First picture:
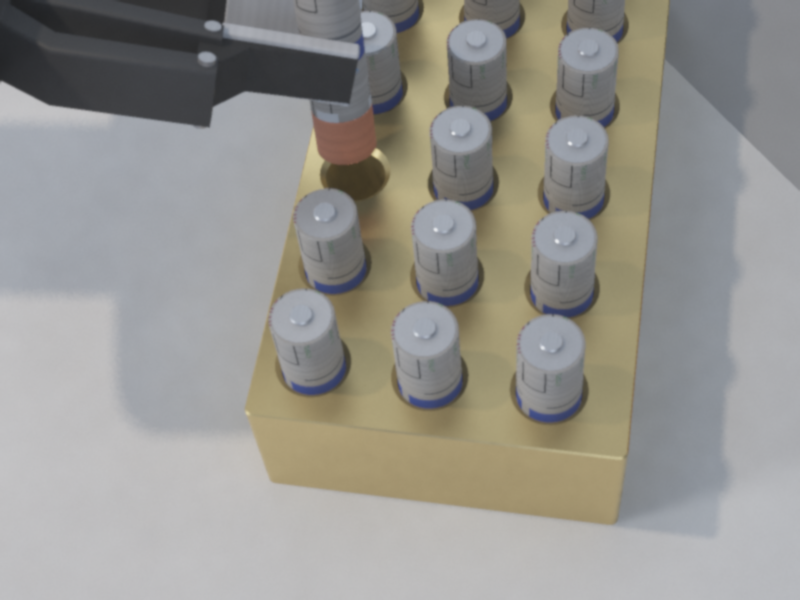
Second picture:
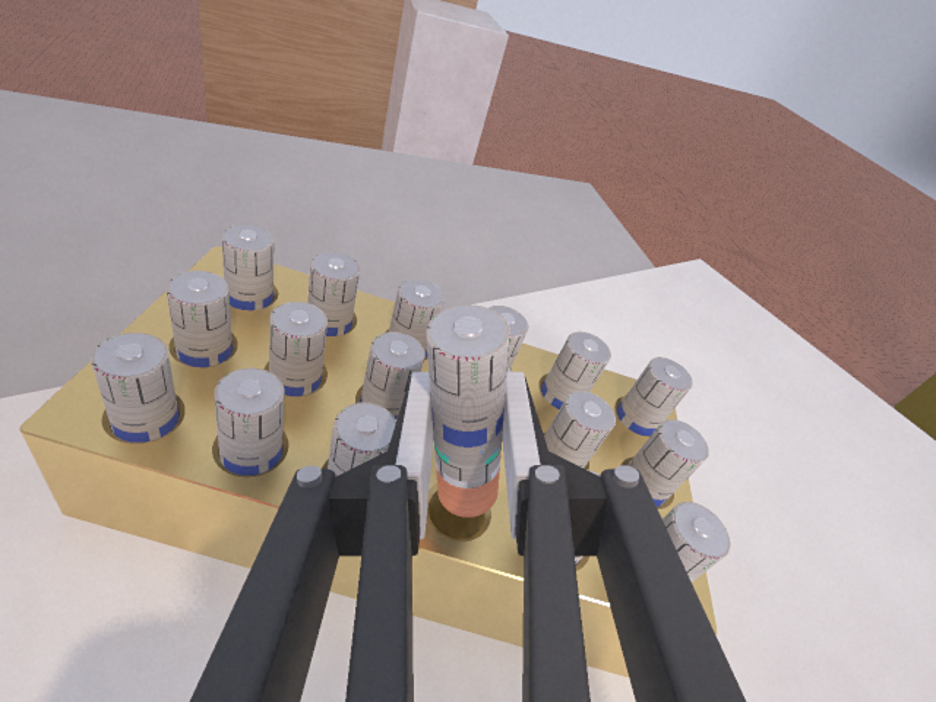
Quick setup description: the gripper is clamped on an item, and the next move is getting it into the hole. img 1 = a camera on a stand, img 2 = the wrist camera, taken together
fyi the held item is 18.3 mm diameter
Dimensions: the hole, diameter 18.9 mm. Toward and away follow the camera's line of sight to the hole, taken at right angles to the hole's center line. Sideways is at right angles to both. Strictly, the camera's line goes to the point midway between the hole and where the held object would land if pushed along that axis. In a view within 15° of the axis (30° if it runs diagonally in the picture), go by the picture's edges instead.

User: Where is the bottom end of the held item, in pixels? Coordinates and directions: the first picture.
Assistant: (347, 146)
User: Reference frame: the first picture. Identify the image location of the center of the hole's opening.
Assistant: (355, 172)
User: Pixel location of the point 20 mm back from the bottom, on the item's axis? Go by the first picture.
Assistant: (339, 93)
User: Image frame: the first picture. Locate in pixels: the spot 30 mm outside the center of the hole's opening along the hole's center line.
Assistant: (345, 112)
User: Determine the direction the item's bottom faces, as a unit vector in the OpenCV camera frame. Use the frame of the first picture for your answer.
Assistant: [0.09, 0.72, 0.69]
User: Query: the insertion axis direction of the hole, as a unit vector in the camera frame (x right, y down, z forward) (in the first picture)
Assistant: [0.07, 0.52, 0.85]
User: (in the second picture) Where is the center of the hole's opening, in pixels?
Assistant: (458, 508)
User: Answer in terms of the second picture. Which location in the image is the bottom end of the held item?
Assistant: (468, 490)
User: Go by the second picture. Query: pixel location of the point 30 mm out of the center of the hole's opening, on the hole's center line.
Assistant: (484, 454)
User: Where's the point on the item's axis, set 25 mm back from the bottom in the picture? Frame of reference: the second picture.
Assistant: (468, 440)
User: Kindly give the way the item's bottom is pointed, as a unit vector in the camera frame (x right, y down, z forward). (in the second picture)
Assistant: [0.00, 0.72, 0.69]
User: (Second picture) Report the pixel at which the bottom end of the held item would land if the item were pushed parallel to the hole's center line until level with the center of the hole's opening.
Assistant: (457, 511)
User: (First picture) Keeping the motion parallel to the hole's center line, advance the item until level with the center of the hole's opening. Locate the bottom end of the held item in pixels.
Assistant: (351, 172)
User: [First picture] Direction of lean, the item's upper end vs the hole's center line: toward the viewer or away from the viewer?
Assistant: Away
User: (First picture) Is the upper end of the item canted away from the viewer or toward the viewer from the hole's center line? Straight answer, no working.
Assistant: Away
